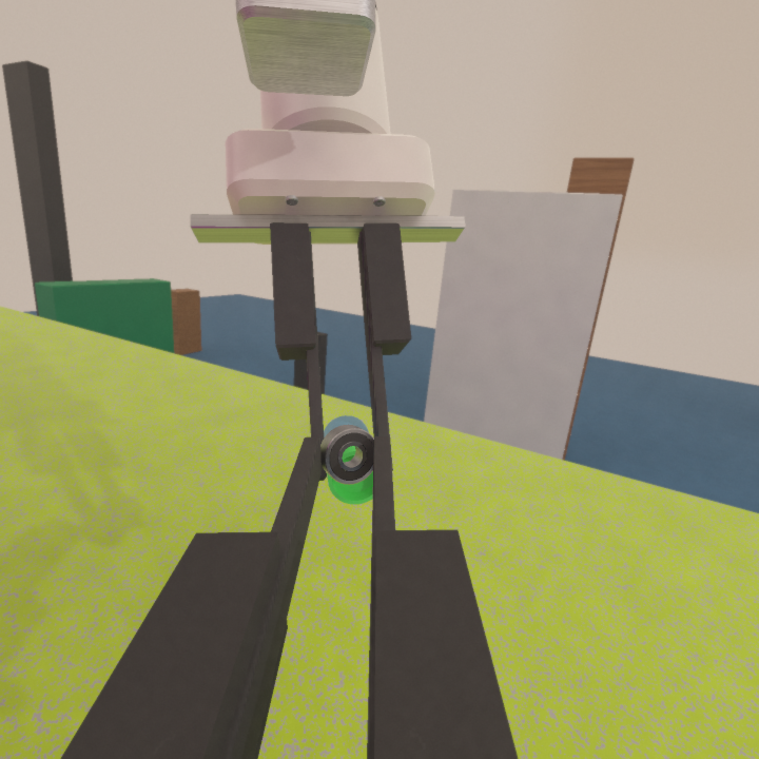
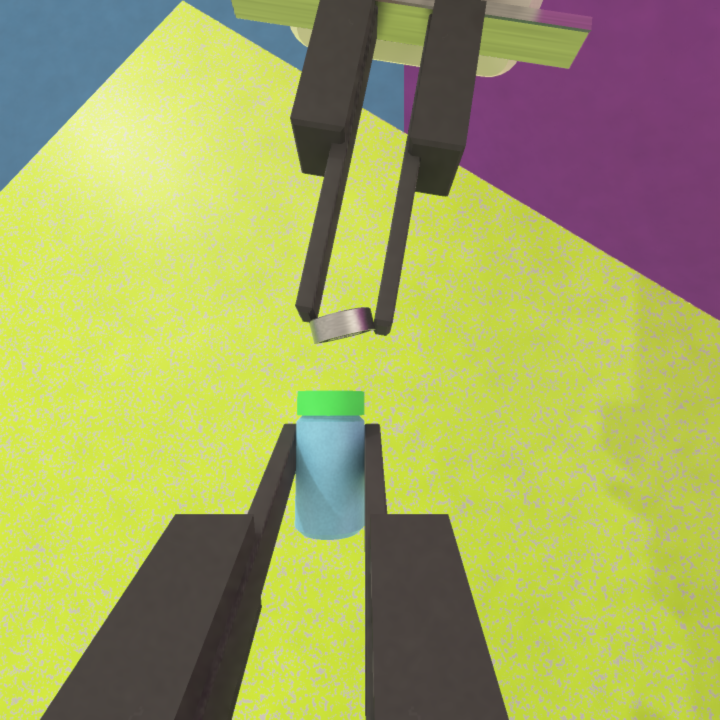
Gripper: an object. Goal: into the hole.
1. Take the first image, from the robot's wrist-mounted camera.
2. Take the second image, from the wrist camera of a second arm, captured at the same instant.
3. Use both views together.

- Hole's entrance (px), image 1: [357, 478]
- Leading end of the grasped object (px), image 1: [345, 451]
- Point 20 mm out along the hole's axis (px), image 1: [365, 507]
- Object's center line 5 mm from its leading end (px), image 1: [351, 455]
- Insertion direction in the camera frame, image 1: [-0.19, -0.22, 0.96]
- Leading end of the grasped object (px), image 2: [345, 336]
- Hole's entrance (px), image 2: [331, 391]
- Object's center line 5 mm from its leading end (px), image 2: [340, 318]
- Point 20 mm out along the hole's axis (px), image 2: [331, 326]
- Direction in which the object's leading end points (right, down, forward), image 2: [0.24, 0.97, 0.00]
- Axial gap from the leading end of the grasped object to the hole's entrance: 14.2 mm
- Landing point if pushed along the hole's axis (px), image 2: [344, 389]
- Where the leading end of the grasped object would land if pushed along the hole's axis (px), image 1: [341, 435]
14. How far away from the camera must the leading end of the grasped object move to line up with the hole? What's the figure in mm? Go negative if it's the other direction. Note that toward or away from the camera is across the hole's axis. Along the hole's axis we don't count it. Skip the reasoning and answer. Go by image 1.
16.9
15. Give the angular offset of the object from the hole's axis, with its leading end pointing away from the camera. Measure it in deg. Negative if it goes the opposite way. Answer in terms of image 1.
4
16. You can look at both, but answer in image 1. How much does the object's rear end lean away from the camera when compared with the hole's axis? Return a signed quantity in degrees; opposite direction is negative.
-4
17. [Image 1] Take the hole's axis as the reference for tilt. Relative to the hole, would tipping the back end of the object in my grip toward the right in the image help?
No
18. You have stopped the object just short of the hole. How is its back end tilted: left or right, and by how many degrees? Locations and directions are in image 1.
Right, 15°
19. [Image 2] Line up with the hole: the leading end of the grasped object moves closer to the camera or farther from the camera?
Farther
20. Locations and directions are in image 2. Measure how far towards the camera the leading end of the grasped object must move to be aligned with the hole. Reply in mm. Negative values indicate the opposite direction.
-16.6
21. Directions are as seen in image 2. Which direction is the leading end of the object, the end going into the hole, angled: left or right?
right
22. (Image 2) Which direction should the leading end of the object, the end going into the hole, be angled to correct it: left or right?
left
